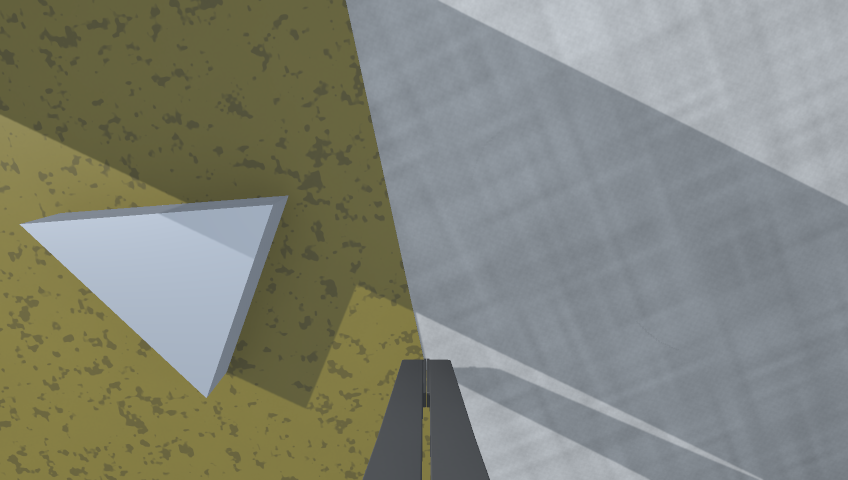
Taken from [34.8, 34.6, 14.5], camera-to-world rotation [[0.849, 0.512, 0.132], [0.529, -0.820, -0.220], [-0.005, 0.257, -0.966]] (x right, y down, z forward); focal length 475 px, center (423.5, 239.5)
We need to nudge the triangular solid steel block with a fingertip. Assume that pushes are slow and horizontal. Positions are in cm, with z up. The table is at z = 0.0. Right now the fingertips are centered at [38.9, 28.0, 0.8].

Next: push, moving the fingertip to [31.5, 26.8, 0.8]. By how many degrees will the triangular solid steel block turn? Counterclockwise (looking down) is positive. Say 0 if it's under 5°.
0

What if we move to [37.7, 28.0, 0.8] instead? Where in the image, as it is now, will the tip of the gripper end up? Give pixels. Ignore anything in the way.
[393, 344]

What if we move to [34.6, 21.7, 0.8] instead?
[219, 444]
